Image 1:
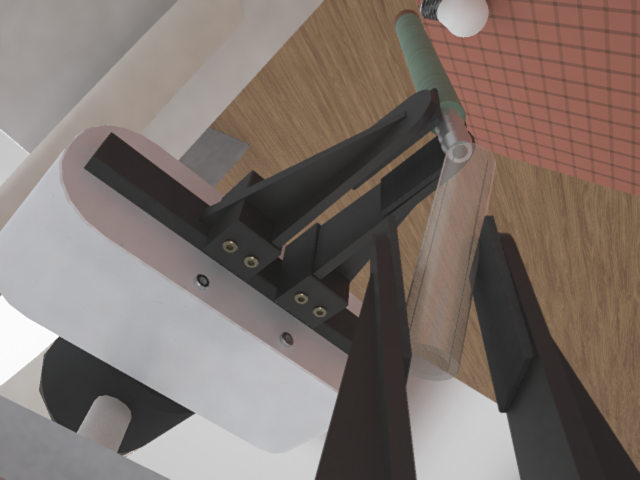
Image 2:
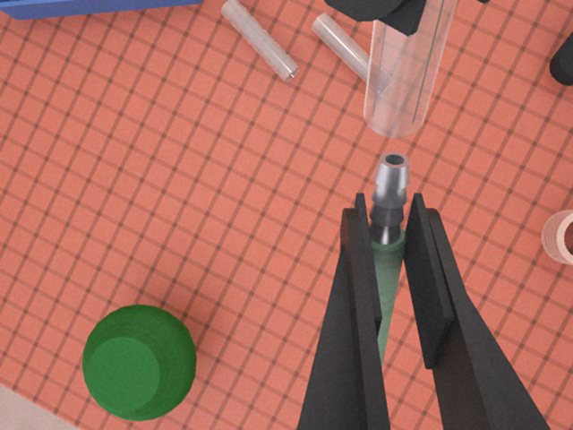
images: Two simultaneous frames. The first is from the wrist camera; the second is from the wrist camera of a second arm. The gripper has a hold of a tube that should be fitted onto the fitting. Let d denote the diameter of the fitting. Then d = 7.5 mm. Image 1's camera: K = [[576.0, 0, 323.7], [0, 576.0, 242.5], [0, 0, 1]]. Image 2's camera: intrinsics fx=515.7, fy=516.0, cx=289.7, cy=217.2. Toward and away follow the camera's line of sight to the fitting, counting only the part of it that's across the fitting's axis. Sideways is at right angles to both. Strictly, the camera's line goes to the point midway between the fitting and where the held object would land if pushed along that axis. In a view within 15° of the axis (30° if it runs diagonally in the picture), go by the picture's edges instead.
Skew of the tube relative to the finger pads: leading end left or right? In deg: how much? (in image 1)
Right, 17°
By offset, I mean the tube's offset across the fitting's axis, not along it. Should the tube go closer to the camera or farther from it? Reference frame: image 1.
Farther
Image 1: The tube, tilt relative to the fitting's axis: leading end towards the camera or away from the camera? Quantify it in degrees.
Towards, 4°
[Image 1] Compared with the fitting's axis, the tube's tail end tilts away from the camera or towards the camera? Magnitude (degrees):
Away, 4°
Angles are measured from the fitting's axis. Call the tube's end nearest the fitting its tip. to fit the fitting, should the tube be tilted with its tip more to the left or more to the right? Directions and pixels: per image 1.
left
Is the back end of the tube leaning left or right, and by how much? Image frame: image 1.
Left, 22°
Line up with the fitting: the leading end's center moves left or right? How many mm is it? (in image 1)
Left, 1.2 mm
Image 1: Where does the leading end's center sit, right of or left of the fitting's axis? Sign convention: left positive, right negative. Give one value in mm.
-1.2
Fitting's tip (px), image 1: [460, 151]
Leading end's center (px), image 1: [470, 161]
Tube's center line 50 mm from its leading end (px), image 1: [428, 348]
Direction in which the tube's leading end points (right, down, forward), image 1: [0.30, -0.72, 0.62]
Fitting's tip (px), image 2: [394, 159]
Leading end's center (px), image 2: [393, 114]
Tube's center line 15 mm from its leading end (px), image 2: [405, 53]
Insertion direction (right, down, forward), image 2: [0.00, 0.77, 0.63]
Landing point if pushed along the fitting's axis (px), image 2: [388, 155]
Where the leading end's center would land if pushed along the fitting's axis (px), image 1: [462, 144]
